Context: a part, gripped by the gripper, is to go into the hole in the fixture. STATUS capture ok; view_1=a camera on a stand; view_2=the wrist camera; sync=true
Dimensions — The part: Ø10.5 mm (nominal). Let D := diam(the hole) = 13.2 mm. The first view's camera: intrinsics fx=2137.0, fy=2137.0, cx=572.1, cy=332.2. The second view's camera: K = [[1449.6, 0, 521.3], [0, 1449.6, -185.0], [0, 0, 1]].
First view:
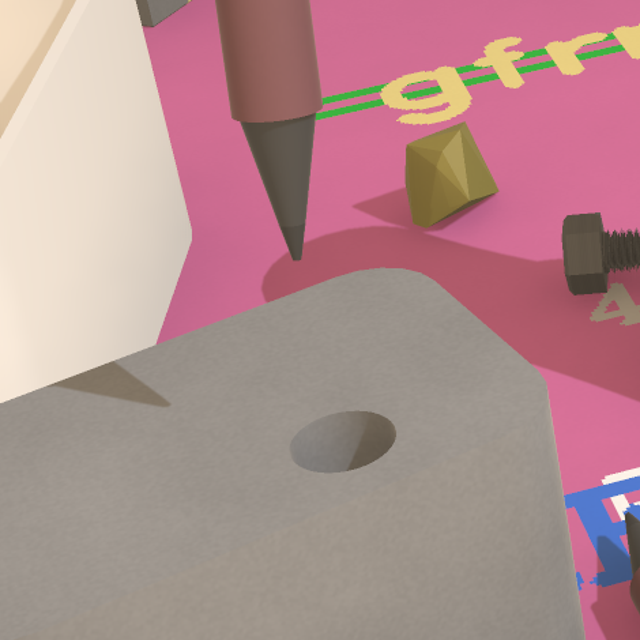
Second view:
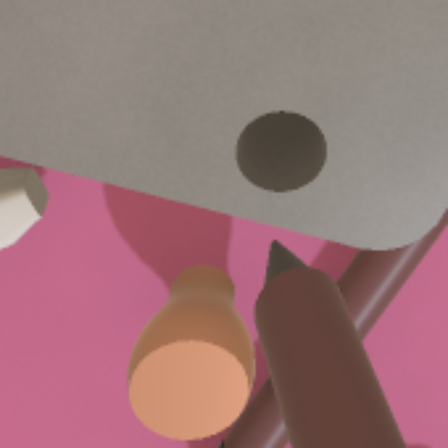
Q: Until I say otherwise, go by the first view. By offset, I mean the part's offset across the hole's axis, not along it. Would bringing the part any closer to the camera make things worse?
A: No
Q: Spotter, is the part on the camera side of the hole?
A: No
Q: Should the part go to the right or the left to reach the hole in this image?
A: The right
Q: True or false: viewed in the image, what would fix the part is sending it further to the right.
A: True
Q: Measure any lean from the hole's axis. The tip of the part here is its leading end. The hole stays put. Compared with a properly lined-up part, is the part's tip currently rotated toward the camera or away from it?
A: The tip is rotated 12° toward the camera.
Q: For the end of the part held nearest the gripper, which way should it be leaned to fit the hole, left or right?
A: left
